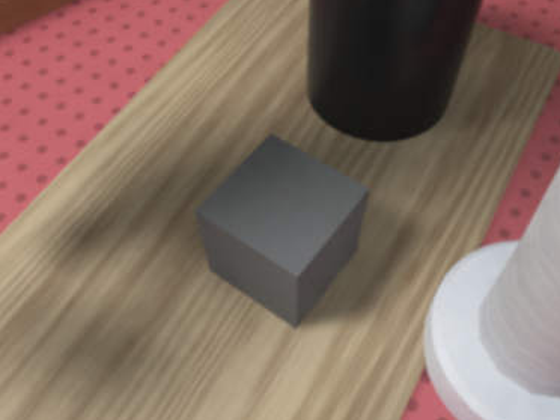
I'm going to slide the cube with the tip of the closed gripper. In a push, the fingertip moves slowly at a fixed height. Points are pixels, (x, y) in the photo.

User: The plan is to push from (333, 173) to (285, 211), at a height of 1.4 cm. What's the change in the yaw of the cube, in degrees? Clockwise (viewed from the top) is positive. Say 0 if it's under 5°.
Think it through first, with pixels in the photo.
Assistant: In the photo, it goes mostly left.
The center of mass is at (283, 232). Projected to the push's height, it's at (284, 244).
The push's line passes above the center of mass.
Pushing left, above the center of mass, turns it counterclockwise.
Answer: -9
